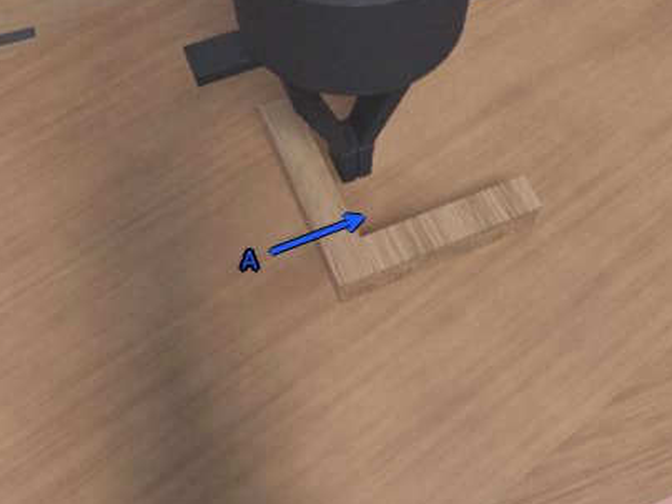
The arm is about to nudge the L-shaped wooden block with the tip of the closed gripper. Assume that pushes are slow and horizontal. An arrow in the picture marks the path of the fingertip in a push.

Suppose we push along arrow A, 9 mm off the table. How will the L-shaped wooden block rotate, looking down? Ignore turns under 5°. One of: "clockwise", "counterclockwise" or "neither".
neither
